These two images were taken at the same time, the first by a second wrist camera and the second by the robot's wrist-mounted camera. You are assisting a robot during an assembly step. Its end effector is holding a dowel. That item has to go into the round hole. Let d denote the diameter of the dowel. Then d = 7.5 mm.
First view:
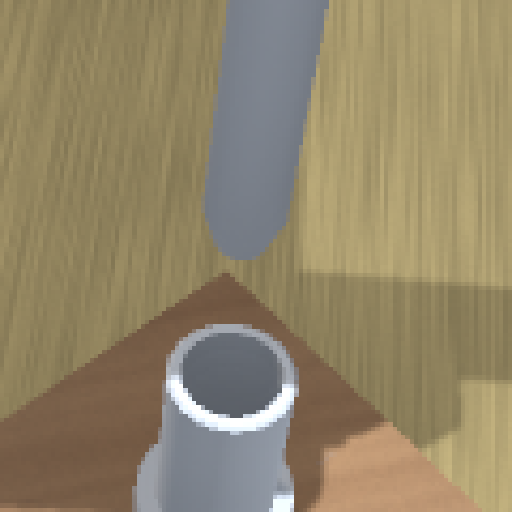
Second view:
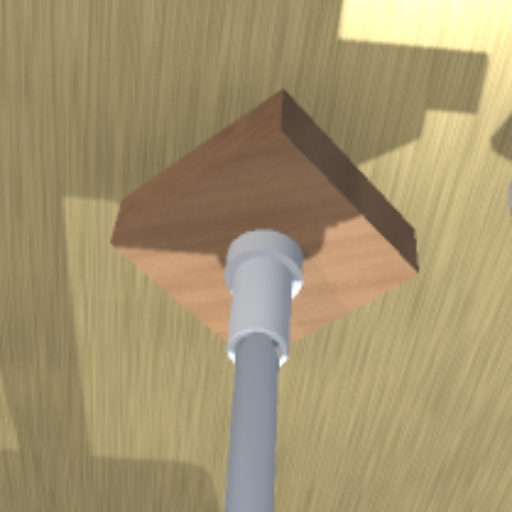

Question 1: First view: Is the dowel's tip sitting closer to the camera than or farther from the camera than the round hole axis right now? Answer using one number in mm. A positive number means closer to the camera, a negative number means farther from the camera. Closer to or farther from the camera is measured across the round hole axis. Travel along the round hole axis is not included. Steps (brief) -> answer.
The first view: tip at [240, 240], round hole at [232, 374]
The second view: tip at [258, 341], round hole at [257, 352]
Let g be the gap along the axis, d the offset away from the first view's camera, and s the offset to the right in the first view
s ≈ -1.0 mm
In the first view it looks 11.9 mm out along the axis: 0.57 g + 0.82 d = 11.9
In the second view it looks -1.9 mm out along the axis: 0.73 g - 0.68 d + 0.06 s = -1.9
Solving: g = 6.7 mm, d = 9.9 mm
So: -9.9
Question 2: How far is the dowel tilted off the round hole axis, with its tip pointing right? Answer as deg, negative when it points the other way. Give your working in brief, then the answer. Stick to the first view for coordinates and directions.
Tip at [240, 240]
20 mm back along its center line: [264, 86]
If it were straight, that would be at [261, 83]
The difference has a component of 3.6 px right
At about 12.65 px/mm, that's 3.6 / 12.65 = 0.3 mm
Its tail end leans asin(0.3 / 20) = 1° that way, so its tip points left
So: -1
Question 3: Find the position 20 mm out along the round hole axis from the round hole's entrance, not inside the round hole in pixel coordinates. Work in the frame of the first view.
[253, 231]
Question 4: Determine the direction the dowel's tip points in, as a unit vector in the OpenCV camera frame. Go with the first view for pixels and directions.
[-0.03, 0.43, 0.90]
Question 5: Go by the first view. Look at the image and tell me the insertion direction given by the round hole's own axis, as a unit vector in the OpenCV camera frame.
[-0.02, 0.44, 0.90]
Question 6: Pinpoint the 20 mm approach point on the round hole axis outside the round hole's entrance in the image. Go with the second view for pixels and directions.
[251, 436]
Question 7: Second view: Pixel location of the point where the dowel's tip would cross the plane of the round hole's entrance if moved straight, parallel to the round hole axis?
[260, 314]
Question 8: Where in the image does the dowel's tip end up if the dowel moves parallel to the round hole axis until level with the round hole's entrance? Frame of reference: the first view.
[234, 285]
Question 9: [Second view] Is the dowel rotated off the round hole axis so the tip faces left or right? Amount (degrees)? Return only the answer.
left, 1 degree
